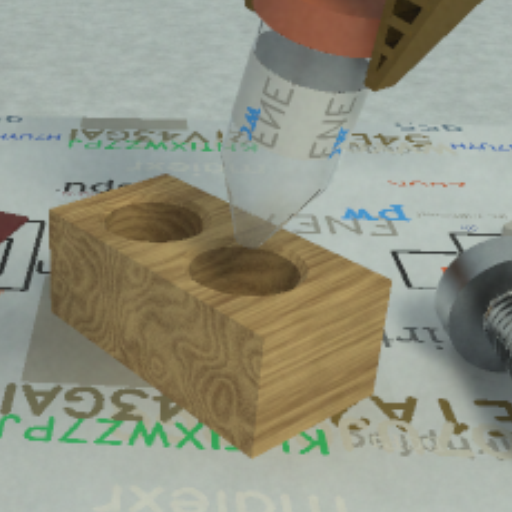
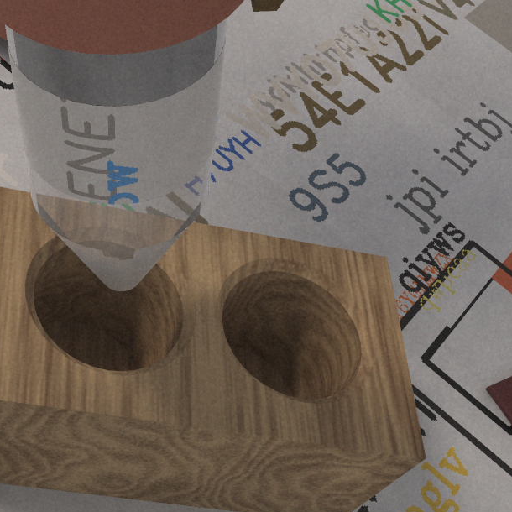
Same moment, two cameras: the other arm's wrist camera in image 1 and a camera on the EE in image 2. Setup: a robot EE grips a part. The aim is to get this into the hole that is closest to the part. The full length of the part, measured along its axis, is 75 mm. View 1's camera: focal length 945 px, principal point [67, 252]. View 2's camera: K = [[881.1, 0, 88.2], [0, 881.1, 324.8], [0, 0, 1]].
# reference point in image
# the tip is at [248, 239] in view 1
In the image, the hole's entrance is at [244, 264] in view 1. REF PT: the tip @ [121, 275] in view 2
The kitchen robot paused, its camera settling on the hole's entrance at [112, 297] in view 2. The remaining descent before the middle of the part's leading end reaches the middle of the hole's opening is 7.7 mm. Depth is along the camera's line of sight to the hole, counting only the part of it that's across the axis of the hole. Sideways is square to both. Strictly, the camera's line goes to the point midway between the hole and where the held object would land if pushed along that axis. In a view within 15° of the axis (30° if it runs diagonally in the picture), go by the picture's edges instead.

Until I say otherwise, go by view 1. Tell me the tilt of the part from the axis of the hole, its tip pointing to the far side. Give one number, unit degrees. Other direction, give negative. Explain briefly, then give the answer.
If it were straight, the part would be seen about 64° from end-on
It's seen about 53° from end-on
Its top leans 64 - 53 = 11° to the near side, so its tip points to the far side
=> +11

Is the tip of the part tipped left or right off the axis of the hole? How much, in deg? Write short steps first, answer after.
Tip at [248, 239]
50 mm back along its center line: [306, 78]
If it were straight, that would be at [264, 57]
The difference has a component of 43.5 px right
At about 4.26 px/mm, that's 43.5 / 4.26 = 10.2 mm
Its top leans asin(10.2 / 50) = 12° that way, so its tip points left
=> Left, 12°

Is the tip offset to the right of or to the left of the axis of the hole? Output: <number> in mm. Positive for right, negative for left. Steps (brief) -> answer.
Tip at [248, 239], hole at [244, 264]
Gap along the axis ≈ 7.7 mm
Pushed straight in, it lands at [246, 265]
Its miss has a component of 1.7 px right
Scale that way ≈ 3.73 px/mm
Offset = 1.7 / 3.73 = 0.5 mm
=> +0.5
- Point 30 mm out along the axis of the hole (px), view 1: [253, 162]
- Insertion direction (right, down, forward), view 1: [0.01, 0.89, 0.46]
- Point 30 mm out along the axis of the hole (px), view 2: [159, 197]
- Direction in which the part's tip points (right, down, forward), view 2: [0.04, 0.54, 0.84]
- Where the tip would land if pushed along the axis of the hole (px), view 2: [110, 298]

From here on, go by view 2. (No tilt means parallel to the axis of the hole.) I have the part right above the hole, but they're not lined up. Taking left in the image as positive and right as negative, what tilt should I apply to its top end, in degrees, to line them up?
-15°

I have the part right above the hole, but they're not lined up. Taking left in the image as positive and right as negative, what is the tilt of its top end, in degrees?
15°
